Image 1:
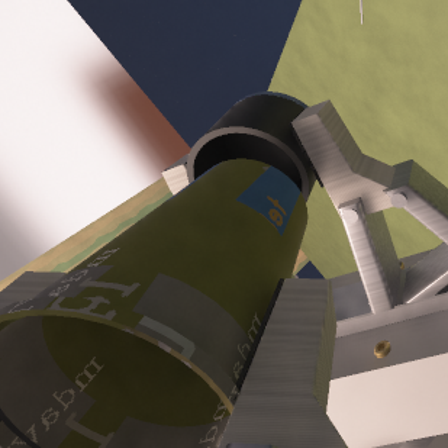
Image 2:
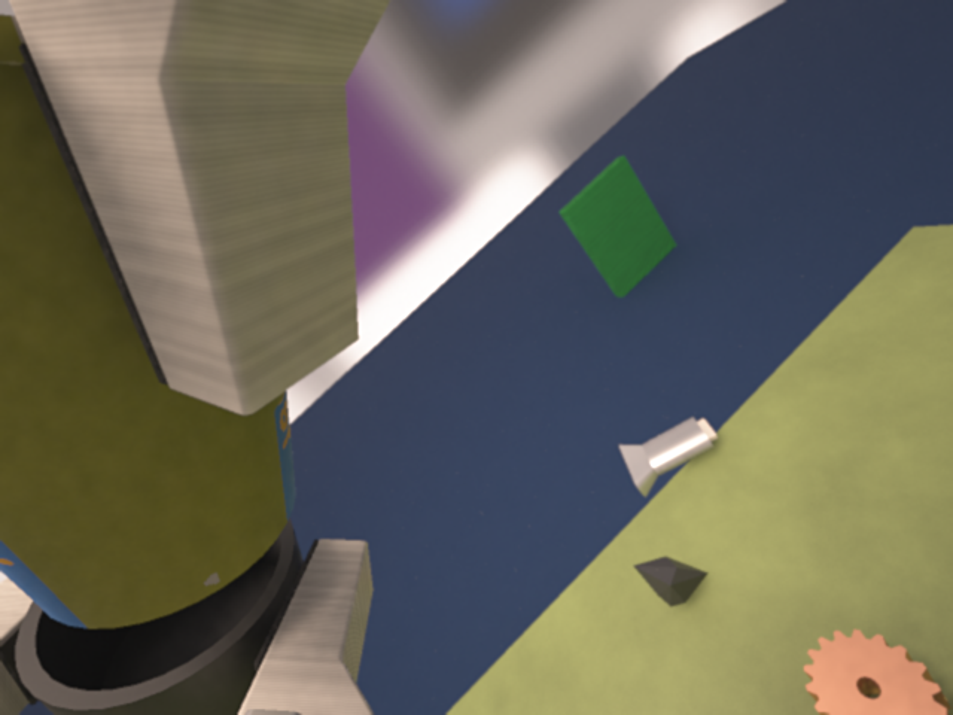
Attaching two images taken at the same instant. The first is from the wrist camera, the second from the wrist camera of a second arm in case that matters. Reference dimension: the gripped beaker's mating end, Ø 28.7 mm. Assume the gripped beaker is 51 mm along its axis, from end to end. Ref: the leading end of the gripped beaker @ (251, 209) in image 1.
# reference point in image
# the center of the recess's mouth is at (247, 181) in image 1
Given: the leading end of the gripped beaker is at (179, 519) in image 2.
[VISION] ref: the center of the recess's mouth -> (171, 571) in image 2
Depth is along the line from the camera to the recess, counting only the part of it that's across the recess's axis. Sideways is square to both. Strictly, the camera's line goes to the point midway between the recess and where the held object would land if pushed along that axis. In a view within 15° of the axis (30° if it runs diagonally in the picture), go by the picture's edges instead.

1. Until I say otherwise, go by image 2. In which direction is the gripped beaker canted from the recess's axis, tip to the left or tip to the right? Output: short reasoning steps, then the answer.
Tip at (179, 519)
30 mm back along its center line: (88, 303)
If it were straight, that would be at (75, 310)
The difference has a component of 15.6 px to the right
At about 13.0 px/mm, that's 15.6 / 13.0 = 1.2 mm
Its tail end leans asin(1.2 / 30) = 2° that way, so its tip points to the left
Answer: left

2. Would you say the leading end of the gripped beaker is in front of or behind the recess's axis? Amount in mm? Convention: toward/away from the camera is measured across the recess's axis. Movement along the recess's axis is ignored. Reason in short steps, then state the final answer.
Image 2: tip at (179, 519), recess at (171, 571)
Image 1: tip at (251, 209), recess at (247, 181)
Let g be the gap along the axis, d the offset away from image 2's camera, and s the offset to the right in image 2
s ≈ 3.5 mm
In image 2 it looks 5.3 mm out along the axis: 0.7 g + 0.71 d - 0.02 s = 5.3
In image 1 it looks 4.7 mm across the axis (right is positive): -0.95 d - 0.31 s = 4.7
Solving: g = 13.8 mm, d = -6.1 mm
Answer: 6.1 mm in front

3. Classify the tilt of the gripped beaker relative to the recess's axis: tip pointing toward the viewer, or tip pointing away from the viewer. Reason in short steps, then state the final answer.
If it were straight, the gripped beaker would be seen about 49° from end-on
It's seen about 51° from end-on
Its tail end leans 51 - 49 = 2° away from the viewer, so its tip points toward the viewer
Answer: toward

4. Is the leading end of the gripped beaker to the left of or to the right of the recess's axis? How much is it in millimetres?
3.5 mm right
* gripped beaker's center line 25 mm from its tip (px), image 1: (198, 284)
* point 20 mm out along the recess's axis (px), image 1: (215, 229)
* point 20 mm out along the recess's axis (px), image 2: (116, 475)
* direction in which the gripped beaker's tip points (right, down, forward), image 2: [0.00, 0.89, 0.46]
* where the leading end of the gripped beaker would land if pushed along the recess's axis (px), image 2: (210, 581)
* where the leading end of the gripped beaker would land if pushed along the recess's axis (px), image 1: (270, 177)
